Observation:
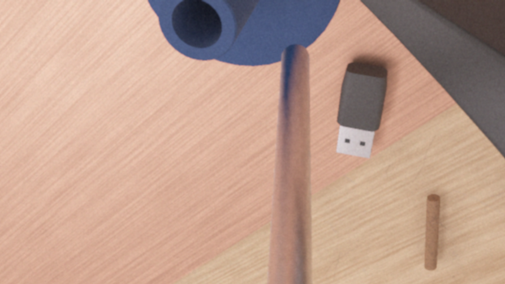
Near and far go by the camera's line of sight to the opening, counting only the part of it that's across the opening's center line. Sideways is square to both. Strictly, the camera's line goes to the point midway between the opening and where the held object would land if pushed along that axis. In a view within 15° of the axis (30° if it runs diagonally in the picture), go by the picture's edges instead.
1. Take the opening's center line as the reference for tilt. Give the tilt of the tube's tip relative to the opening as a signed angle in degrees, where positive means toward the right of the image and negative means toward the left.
-7°

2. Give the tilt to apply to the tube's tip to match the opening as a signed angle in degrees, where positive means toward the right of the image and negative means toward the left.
+7°

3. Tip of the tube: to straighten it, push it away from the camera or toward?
Toward

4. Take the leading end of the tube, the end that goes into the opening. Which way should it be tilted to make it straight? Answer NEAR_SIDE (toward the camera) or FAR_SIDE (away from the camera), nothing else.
NEAR_SIDE

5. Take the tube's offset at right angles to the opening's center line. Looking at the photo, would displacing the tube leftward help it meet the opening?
Yes

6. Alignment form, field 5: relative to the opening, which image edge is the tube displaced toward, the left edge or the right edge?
Right edge
